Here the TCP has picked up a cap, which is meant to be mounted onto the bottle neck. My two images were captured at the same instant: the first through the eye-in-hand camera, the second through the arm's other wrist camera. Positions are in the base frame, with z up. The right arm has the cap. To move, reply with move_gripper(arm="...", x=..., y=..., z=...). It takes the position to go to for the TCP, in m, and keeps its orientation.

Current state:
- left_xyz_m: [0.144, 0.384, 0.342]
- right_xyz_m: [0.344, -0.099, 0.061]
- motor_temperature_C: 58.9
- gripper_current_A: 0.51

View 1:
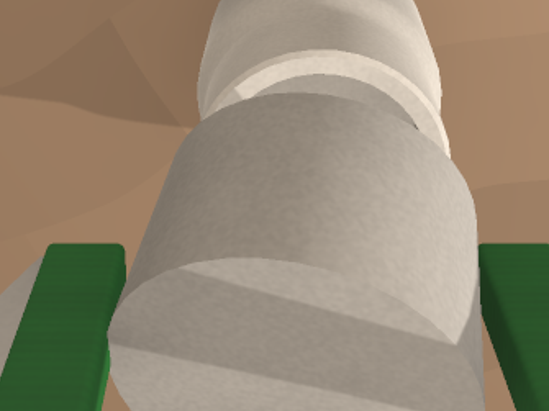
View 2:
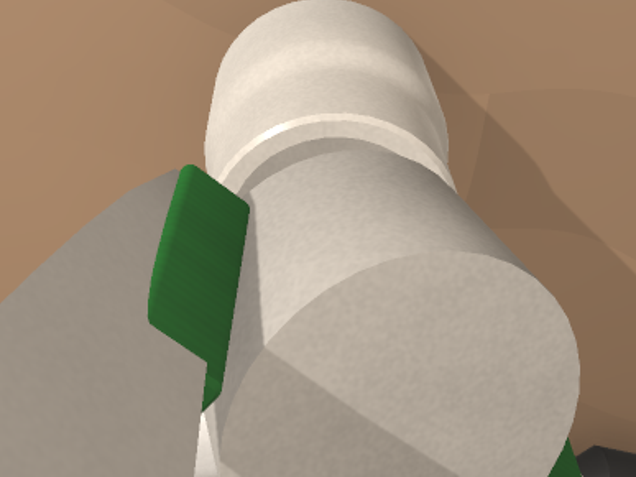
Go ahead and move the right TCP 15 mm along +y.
move_gripper(arm="right", x=0.344, y=-0.084, z=0.061)

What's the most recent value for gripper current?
0.51 A

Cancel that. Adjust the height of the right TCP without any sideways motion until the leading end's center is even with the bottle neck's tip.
move_gripper(arm="right", x=0.344, y=-0.099, z=0.049)
